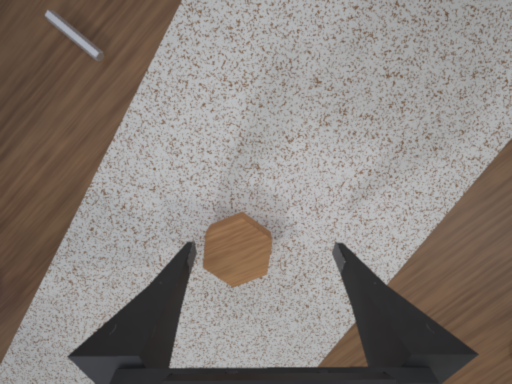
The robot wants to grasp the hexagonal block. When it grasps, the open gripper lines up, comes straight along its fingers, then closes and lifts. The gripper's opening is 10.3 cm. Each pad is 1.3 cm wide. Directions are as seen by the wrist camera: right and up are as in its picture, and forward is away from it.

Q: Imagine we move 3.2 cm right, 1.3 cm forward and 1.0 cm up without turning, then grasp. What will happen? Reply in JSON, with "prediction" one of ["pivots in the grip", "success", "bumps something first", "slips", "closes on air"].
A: {"prediction": "bumps something first"}

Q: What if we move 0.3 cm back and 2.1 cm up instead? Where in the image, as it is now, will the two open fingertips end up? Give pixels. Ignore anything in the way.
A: (194, 218) and (335, 219)

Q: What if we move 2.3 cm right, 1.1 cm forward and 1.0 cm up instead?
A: (229, 230) and (357, 231)

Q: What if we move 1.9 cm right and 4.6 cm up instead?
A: (220, 184) and (358, 186)

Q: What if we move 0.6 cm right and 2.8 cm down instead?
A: (203, 284) and (341, 284)
